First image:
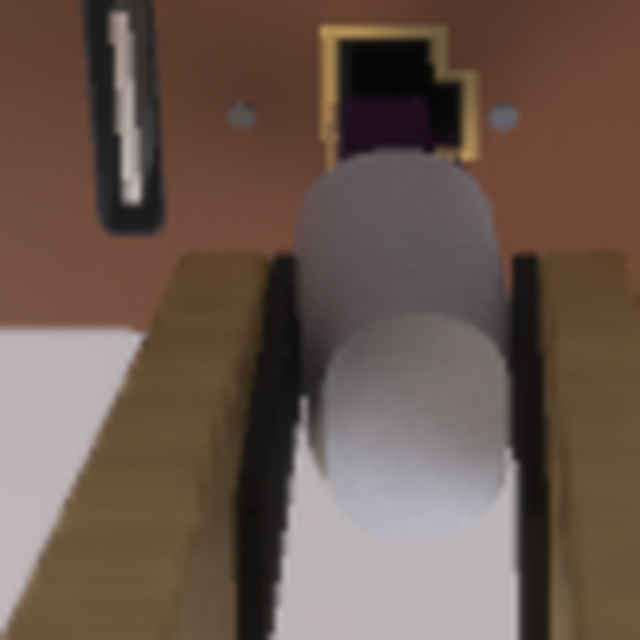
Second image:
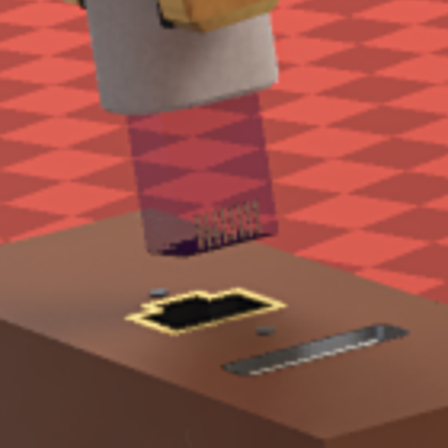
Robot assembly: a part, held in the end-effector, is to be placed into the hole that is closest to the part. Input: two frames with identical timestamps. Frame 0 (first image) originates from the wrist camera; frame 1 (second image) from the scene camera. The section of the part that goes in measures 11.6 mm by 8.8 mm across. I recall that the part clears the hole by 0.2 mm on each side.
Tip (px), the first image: (378, 173)
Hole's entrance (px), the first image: (385, 115)
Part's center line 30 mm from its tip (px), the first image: (410, 389)
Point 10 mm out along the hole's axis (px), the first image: (377, 176)
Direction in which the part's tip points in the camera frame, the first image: [-0.08, -0.48, 0.87]
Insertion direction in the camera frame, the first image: [0.05, -0.49, 0.87]
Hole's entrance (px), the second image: (206, 311)
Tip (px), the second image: (213, 244)
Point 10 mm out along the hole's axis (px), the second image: (198, 215)
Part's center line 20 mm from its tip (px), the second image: (183, 48)
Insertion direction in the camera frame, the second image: [0.10, 0.98, 0.18]
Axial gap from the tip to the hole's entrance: 6.8 mm
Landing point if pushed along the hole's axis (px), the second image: (218, 309)
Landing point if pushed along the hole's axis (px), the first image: (383, 131)
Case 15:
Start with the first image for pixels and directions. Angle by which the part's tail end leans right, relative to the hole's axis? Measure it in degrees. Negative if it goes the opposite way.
+7
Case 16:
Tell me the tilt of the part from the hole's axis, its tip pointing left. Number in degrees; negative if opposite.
+7
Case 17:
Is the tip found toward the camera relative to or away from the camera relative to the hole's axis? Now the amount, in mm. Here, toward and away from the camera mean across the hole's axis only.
Away, 1.3 mm
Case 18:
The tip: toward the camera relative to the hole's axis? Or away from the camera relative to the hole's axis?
Away
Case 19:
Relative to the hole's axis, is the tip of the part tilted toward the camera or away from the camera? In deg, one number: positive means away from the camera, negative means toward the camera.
+1
